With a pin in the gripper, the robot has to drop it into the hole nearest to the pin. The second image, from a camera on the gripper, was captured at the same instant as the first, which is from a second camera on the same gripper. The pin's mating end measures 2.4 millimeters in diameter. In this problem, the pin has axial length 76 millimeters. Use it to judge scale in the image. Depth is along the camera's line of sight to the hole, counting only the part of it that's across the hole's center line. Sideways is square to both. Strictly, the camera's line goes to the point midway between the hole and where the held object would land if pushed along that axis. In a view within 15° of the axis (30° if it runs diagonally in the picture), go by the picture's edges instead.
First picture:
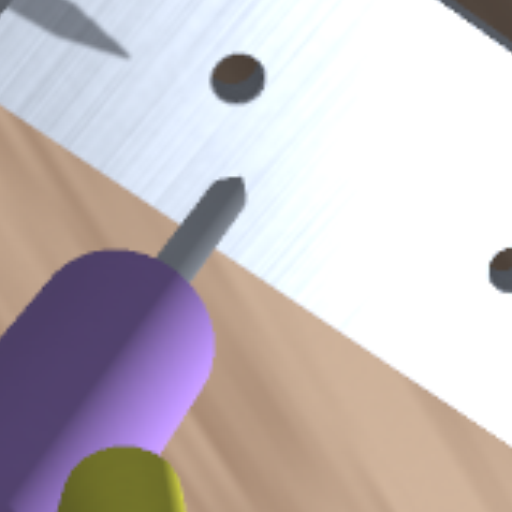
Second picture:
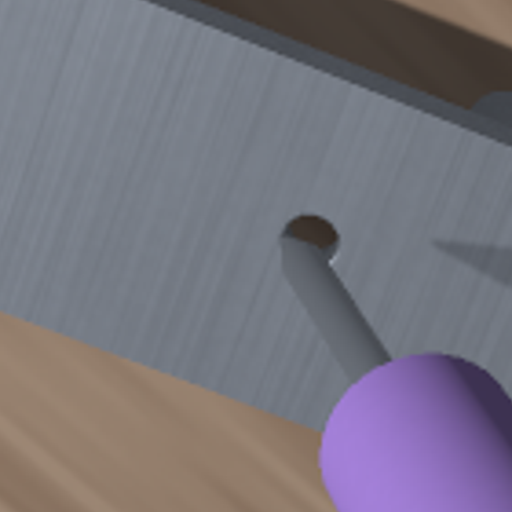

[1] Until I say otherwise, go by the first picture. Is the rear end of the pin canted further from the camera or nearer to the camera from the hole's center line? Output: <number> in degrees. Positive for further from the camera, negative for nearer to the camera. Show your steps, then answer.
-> Tip at (240,179)
30 mm back along its center line: (109,355)
If it were straight, that would be at (305,422)
The difference has a component of 97.8 px nearer to the camera
At about 16.82 px/mm, that's 97.8 / 16.82 = 5.8 mm
Its rear end leans asin(5.8 / 30) = 11° that way, so its tip points further from the camera
Answer: -11

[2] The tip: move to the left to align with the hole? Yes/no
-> no

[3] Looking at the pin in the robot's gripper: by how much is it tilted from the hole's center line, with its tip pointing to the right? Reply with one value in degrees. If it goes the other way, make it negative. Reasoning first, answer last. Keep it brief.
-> Tip at (240,179)
30 mm back along its center line: (109,355)
If it were straight, that would be at (305,422)
The difference has a component of 169.8 px to the left
At about 19.41 px/mm, that's 169.8 / 19.41 = 8.7 mm
Its rear end leans asin(8.7 / 30) = 17° that way, so its tip points to the right
Answer: +17

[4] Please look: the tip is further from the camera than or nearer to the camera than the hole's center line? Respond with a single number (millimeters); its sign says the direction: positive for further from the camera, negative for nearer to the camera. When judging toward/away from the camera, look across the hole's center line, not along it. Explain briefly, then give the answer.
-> The first picture: tip at (240,179), hole at (237,79)
The second picture: tip at (287,238), hole at (310,242)
Let g be the gap along the axis, d the offset away from the first picture's camera, and s the offset to the right in the first picture
s ≈ -1.5 mm
In the first picture it looks 5.9 mm out along the axis: 0.4 g + 0.91 d + 0.01 s = 5.9
In the second picture it looks 0.2 mm out along the axis: 0.39 g - 0.6 d + 0.7 s = 0.2
Solving: g = 7.9 mm, d = 3.0 mm
Answer: +3.0
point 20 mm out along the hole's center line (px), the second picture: (265,382)
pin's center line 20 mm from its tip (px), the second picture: (380,384)
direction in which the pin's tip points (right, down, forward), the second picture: [-0.35, -0.45, 0.82]
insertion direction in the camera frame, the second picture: [0.00, -0.46, 0.89]
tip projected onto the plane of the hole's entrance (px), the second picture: (304,188)
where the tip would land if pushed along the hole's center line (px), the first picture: (226,127)

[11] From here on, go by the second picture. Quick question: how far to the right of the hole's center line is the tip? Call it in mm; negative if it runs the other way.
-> -1.3
